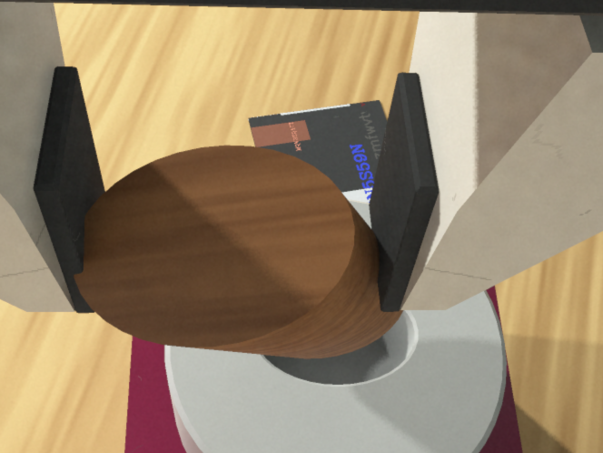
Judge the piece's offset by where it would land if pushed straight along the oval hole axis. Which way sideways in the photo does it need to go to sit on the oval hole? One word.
right

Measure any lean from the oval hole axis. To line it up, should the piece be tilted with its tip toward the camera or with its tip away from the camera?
Tilt it 24° with its tip toward the camera.

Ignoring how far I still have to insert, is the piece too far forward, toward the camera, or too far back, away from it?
It's too far forward.

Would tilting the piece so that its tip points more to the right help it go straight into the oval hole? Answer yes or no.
no

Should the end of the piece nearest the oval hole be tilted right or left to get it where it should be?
left
